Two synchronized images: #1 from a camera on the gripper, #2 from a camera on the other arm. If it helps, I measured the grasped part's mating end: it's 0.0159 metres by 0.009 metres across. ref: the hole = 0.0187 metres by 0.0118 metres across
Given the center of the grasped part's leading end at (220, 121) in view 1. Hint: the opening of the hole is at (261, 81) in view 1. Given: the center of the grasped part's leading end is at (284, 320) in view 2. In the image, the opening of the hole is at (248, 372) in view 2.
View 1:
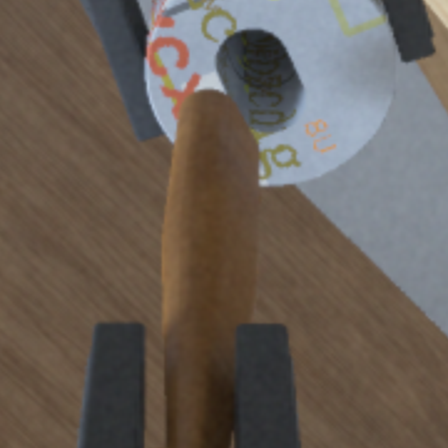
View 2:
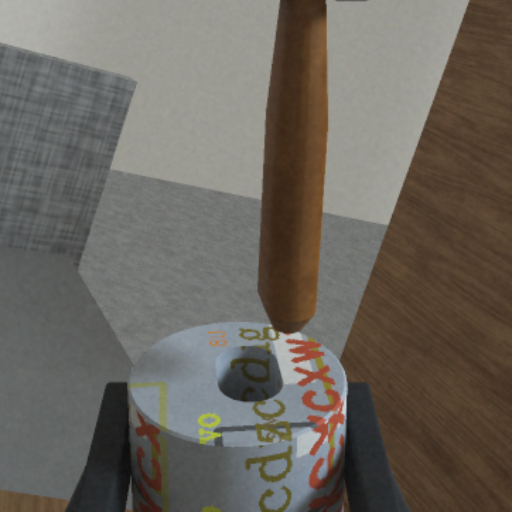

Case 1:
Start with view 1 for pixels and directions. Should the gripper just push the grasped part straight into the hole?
No. Tilt the grasped part's rear end 2° right, pivoting on its leading end. Turn it 4° clockwise, as seen from its rear end. Move the grasped part 6.5 mm right and 1.2 mm closer to the camera. Then push it straight in.
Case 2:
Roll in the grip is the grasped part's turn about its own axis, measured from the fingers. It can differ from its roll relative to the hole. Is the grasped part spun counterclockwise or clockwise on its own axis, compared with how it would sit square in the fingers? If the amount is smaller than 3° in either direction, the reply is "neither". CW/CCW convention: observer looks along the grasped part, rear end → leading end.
Counterclockwise
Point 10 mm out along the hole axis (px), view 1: (263, 110)
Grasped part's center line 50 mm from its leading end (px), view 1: (205, 328)
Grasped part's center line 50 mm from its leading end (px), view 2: (300, 46)
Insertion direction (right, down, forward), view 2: [0.01, 0.97, 0.23]
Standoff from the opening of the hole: 10.8 mm
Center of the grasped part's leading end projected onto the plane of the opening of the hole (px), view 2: (284, 374)
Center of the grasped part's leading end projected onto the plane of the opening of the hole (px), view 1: (220, 89)
